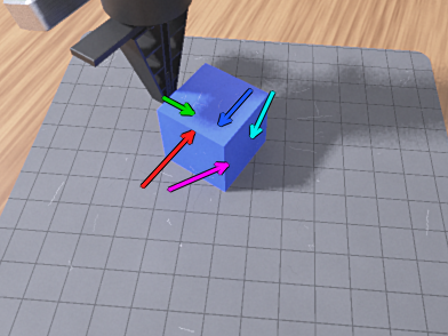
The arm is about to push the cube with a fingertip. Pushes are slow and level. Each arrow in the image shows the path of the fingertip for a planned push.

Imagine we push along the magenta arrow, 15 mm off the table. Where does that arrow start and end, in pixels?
From [169, 189] to [226, 164]

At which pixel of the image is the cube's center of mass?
[215, 126]

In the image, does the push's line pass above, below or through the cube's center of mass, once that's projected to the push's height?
Below it

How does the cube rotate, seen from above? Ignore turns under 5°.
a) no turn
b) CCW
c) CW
b
